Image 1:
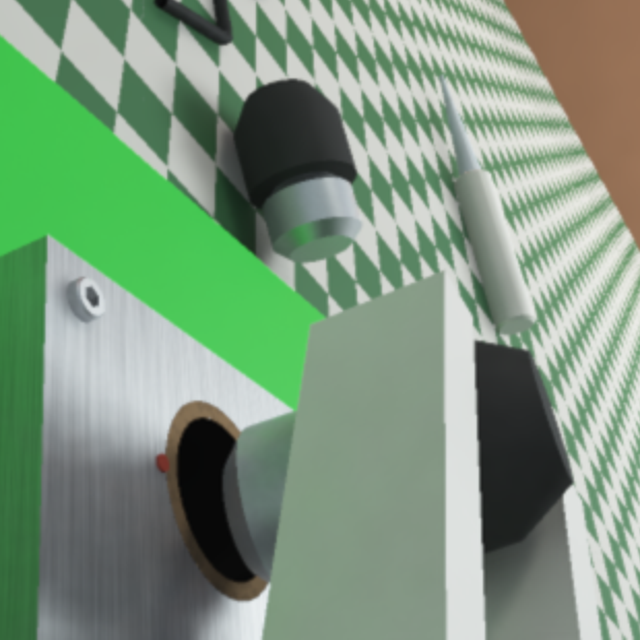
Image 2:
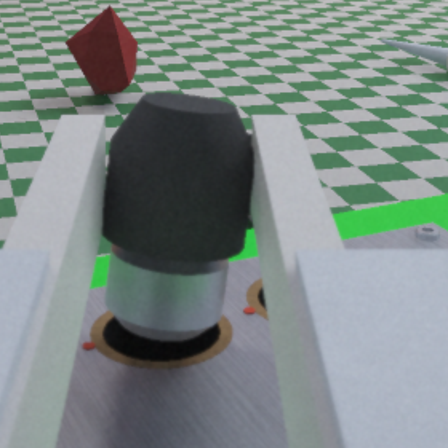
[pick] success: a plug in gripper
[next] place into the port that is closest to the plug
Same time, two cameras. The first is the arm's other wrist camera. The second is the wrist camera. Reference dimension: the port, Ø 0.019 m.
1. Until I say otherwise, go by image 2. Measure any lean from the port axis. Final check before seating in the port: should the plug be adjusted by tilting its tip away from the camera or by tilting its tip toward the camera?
It should be adjusted by tilting its tip 5° away from the camera.

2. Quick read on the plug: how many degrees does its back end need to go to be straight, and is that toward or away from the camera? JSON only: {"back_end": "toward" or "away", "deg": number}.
{"back_end": "toward", "deg": 5}

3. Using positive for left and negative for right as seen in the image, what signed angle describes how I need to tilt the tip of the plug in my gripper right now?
-7°

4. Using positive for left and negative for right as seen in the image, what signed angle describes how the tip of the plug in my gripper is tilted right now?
7°

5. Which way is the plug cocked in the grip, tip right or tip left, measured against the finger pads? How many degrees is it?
left, 7 deg

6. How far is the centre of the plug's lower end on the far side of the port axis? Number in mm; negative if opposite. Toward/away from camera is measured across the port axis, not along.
-4.3

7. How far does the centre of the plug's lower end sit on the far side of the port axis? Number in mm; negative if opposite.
-4.3

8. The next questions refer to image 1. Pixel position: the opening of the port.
(223, 498)

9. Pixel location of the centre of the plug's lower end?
(247, 516)

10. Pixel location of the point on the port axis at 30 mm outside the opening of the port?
(462, 407)

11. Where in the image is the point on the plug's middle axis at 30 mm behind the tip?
(506, 430)

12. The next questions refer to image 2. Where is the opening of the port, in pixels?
(161, 331)

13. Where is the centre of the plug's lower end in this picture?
(161, 322)

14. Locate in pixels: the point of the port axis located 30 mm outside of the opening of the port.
(160, 153)

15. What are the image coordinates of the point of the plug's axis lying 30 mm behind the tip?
(185, 135)

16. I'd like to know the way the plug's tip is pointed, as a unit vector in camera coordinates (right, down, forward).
[-0.13, 0.99, 0.09]

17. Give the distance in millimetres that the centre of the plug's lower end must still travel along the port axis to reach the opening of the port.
3.8 mm

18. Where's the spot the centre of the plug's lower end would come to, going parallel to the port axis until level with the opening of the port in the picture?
(161, 344)

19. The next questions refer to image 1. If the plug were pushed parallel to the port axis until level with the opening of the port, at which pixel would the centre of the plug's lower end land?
(218, 527)
